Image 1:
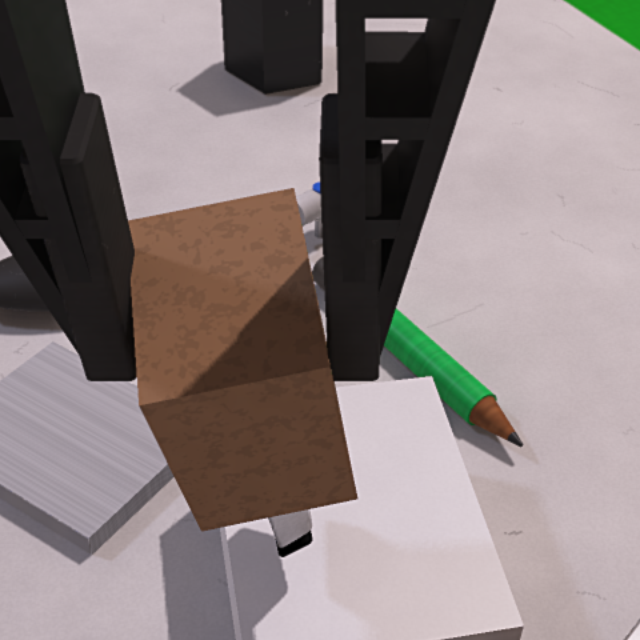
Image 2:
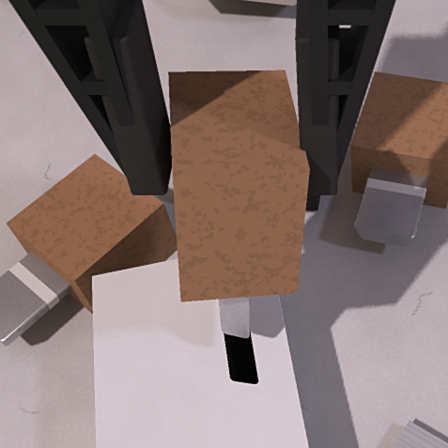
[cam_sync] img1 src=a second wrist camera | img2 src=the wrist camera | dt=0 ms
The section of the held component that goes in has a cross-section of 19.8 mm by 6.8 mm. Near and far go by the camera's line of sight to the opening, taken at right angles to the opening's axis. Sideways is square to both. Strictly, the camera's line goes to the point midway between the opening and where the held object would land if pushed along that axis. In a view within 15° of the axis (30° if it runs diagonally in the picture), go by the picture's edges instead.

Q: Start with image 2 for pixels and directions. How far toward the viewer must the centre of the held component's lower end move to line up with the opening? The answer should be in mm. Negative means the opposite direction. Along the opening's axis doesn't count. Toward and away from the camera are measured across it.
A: +5.8

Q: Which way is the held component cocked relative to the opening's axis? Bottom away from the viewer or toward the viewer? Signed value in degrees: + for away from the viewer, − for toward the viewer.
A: -7

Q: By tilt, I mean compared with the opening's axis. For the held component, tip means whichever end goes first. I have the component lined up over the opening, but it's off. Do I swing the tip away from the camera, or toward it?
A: Away from the camera.

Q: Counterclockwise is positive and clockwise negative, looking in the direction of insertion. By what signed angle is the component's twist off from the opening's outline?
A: -2°

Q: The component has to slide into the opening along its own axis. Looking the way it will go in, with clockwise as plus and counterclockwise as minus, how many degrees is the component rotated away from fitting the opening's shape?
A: +2°

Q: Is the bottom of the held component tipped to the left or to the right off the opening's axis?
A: Left

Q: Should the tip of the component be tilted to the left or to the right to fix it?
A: The tip should be tilted to the right.
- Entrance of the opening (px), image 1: (289, 514)
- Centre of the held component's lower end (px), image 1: (290, 499)
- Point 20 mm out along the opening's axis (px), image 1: (288, 446)
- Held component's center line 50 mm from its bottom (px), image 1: (236, 335)
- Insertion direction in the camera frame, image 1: [-0.05, 0.71, 0.71]
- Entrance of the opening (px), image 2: (239, 351)
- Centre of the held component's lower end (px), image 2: (232, 309)
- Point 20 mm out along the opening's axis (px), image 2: (227, 315)
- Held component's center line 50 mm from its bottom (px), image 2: (234, 158)
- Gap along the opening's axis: 12.0 mm
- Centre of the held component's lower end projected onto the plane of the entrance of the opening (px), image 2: (239, 330)
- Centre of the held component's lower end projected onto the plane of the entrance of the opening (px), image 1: (290, 538)

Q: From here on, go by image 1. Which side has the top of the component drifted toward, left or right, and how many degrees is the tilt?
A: Left, 9°

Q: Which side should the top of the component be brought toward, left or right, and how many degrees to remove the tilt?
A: Right, 9°
